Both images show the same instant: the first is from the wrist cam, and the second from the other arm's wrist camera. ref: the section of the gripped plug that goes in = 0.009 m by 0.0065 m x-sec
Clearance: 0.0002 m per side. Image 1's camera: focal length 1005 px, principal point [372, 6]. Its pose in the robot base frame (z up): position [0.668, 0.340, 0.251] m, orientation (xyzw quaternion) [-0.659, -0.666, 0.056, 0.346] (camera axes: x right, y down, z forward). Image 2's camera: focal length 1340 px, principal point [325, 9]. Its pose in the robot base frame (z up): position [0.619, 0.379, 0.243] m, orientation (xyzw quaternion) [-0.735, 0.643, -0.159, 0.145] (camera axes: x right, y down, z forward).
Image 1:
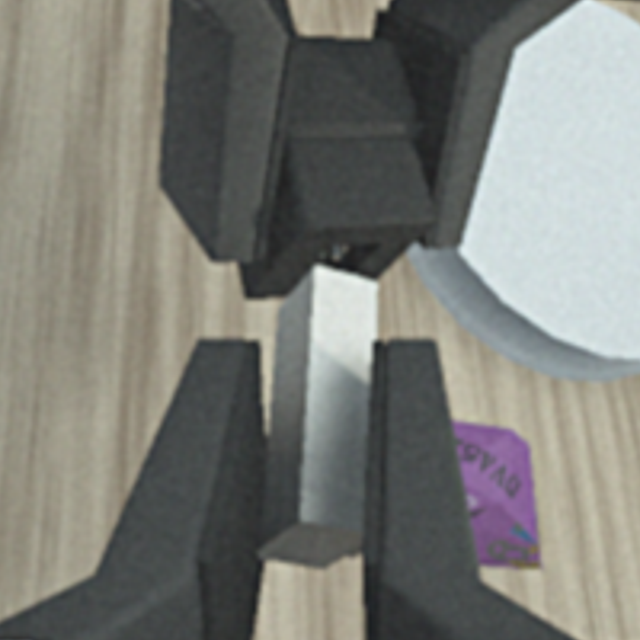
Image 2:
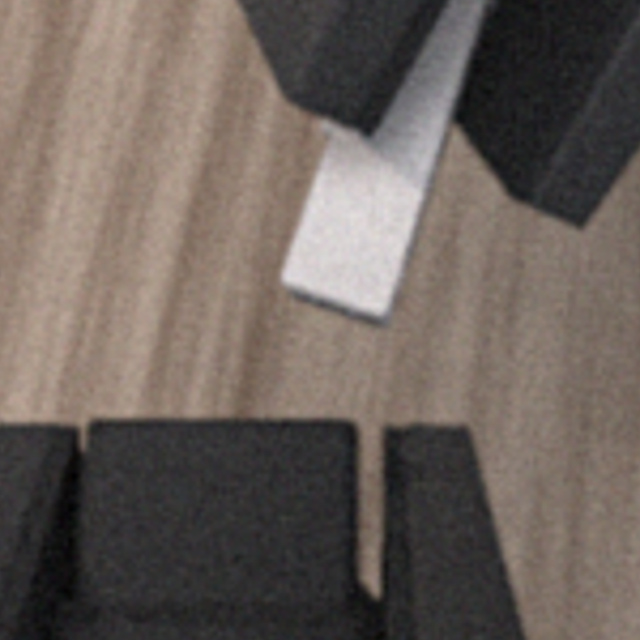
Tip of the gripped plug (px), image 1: [326, 293]
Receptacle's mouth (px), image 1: [339, 262]
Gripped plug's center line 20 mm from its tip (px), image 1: [314, 507]
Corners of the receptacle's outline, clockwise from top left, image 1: [328, 246], [383, 242], [349, 278], [295, 282]
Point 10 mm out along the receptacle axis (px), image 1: [361, 351]
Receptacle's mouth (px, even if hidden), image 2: [233, 425]
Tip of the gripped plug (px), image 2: [335, 308]
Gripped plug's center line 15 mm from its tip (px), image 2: [409, 86]
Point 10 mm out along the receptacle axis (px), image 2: [237, 273]
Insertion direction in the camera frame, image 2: [-0.01, 0.94, -0.34]
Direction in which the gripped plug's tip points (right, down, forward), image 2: [-0.32, 0.91, -0.27]
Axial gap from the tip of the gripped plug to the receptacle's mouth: 7 mm
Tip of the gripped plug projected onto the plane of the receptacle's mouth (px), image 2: [335, 419]
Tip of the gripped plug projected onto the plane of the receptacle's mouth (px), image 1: [312, 231]

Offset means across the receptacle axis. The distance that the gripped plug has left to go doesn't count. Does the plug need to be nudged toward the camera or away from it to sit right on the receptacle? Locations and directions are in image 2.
Away from it

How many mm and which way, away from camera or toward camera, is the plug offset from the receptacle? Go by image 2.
9 mm toward the camera.

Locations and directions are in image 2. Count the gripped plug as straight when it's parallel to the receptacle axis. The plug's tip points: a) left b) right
a

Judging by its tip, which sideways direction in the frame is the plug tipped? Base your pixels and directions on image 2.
Left

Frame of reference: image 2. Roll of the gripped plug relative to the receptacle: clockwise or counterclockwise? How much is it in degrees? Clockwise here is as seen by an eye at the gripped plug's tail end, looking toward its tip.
Clockwise, 3°

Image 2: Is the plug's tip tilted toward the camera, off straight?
No.

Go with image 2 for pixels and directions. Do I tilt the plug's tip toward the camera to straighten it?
Yes.

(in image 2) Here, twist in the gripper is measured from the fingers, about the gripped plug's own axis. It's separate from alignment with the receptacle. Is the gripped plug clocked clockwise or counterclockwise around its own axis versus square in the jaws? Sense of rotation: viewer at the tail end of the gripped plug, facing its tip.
Clockwise

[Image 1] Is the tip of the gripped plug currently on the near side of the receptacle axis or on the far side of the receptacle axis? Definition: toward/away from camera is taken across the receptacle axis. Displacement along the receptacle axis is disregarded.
Near side

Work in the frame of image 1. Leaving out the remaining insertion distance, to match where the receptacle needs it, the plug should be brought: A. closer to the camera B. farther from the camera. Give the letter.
B

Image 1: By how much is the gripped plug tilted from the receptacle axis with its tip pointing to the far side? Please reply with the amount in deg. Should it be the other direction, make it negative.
12

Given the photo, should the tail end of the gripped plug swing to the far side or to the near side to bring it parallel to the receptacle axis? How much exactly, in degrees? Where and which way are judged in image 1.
Far side, 12°
